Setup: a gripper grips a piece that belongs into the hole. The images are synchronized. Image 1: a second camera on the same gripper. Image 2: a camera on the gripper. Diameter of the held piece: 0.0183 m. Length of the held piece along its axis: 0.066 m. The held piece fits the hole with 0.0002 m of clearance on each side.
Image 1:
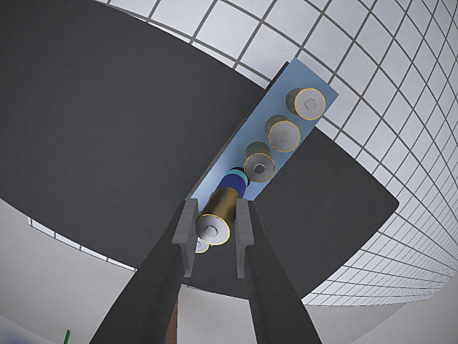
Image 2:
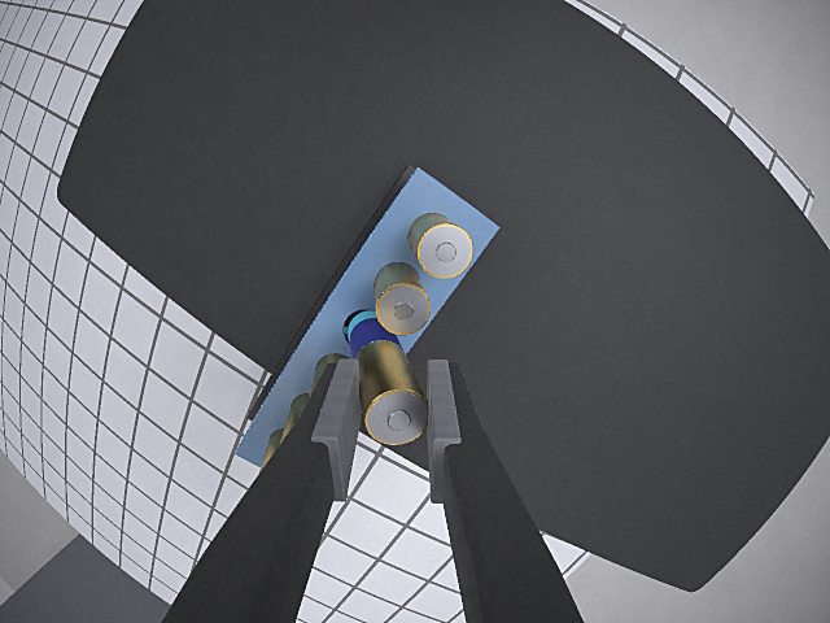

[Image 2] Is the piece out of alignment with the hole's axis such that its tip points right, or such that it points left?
left
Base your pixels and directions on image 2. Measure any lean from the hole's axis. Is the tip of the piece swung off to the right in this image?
No.
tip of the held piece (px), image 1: (235, 180)
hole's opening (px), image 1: (238, 178)
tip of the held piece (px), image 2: (369, 330)
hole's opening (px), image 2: (365, 330)
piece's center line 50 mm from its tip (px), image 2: (389, 391)
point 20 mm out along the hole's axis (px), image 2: (364, 350)
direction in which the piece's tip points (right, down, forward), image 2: [-0.21, -0.32, 0.92]
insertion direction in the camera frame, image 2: [-0.10, -0.33, 0.94]
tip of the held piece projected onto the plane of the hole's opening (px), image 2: (369, 328)
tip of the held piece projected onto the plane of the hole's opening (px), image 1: (235, 179)
